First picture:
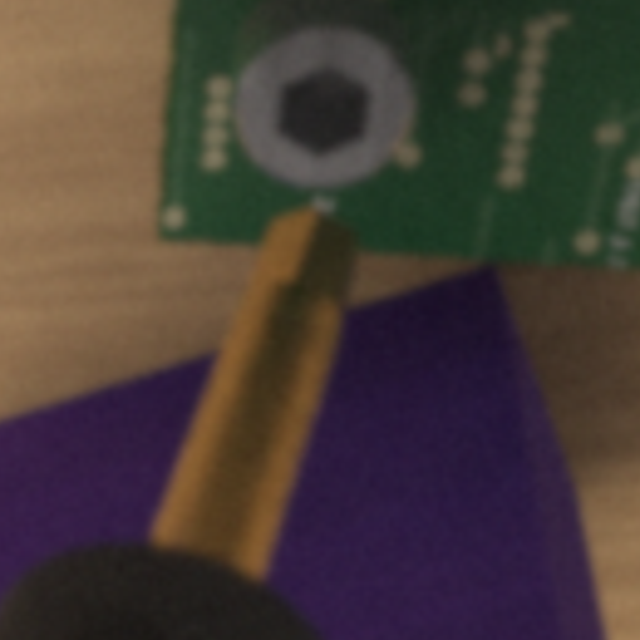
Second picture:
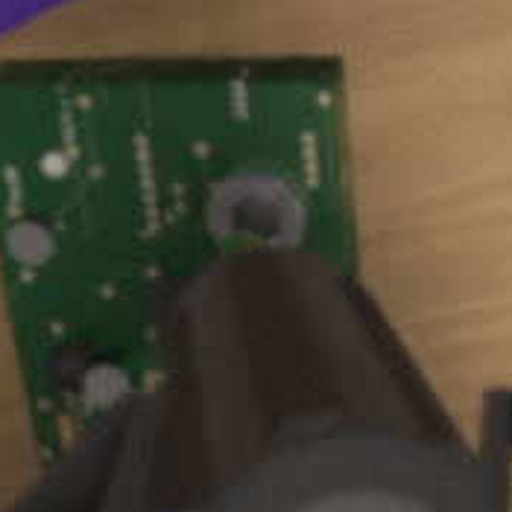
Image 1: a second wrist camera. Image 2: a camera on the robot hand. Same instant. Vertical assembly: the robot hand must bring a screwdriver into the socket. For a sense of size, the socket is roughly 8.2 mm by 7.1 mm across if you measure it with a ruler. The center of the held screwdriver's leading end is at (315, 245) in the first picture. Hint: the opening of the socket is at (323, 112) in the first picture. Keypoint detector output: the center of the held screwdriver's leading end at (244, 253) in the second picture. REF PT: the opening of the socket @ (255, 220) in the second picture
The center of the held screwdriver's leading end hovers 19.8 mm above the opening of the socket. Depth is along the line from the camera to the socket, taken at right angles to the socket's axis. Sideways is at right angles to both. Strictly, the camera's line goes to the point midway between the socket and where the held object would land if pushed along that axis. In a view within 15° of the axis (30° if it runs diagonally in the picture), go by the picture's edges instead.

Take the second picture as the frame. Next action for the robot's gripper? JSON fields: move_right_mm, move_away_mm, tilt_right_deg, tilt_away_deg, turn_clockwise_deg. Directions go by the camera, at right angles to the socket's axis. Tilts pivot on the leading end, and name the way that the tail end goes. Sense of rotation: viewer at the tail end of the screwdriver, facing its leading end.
{"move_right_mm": -0.7, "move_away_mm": 1.2, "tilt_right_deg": -8, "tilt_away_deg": 10, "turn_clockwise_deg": 1}
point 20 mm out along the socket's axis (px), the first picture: (333, 239)
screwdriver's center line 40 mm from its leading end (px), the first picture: (190, 606)
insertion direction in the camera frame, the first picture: [0.09, -0.61, 0.79]
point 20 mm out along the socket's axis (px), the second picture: (236, 258)
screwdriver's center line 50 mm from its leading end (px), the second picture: (277, 351)
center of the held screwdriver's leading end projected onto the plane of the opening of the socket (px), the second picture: (263, 215)
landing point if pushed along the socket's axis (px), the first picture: (307, 119)
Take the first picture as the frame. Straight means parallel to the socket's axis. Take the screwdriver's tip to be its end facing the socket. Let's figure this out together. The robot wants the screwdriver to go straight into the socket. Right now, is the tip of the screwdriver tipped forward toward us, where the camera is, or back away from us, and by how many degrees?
Forward toward us, 2 degrees.
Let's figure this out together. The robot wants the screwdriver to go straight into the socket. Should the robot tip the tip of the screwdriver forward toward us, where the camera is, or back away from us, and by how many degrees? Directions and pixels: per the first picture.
Back away from us, 2 degrees.
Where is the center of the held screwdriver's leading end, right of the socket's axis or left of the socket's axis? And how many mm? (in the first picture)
left, 1.3 mm
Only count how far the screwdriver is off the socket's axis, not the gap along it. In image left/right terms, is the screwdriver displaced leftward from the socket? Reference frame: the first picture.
Yes
